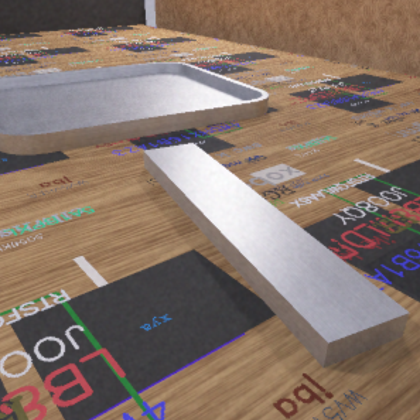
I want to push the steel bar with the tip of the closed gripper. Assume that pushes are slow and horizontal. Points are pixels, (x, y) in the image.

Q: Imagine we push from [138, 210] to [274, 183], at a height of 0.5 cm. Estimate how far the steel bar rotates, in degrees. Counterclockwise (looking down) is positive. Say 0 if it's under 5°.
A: -37
